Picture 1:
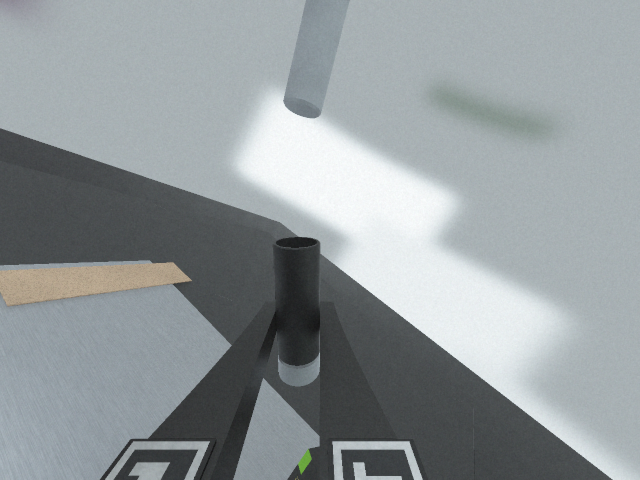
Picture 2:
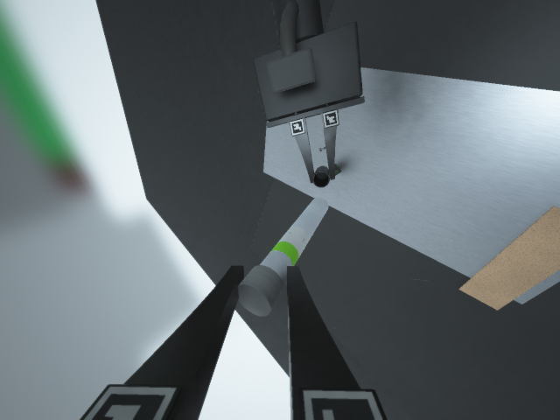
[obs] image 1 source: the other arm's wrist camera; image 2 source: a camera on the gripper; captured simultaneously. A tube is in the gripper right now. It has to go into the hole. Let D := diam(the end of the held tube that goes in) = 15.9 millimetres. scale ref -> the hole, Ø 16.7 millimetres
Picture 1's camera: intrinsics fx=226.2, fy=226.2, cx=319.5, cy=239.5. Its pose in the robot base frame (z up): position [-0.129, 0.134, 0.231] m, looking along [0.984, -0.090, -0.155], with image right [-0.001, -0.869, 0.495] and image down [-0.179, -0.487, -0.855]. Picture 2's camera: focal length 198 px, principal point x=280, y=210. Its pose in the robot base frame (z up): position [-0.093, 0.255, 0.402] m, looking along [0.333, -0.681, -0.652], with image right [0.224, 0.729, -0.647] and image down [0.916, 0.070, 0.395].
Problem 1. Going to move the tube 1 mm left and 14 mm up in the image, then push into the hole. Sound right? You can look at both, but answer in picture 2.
Not yet. Tilt the tube's tail end 13.5 degrees right and 7.9 degrees up in the image, pivoting on its tip. Then make that move, and push it straight in.

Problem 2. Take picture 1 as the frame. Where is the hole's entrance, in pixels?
x=296, y=242

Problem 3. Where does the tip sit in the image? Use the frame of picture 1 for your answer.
x=301, y=110

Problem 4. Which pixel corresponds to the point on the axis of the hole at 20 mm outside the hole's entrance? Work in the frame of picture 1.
x=295, y=191

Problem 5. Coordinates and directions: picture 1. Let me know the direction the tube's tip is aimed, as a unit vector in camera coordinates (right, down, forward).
[-0.26, 0.95, 0.15]

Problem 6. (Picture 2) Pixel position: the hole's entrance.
x=321, y=179

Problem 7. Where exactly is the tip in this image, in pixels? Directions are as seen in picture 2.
x=320, y=205

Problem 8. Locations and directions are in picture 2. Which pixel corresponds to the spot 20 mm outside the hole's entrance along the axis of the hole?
x=320, y=182

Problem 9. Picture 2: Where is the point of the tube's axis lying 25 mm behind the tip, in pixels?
x=311, y=217

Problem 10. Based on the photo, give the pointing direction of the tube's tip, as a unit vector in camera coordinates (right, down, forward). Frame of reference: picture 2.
[0.44, -0.42, 0.80]

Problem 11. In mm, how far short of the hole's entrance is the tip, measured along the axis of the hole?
52 mm

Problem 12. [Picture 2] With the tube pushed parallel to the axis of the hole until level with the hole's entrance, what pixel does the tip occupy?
x=321, y=192

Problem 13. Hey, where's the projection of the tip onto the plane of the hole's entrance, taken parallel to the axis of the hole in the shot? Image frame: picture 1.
x=303, y=234
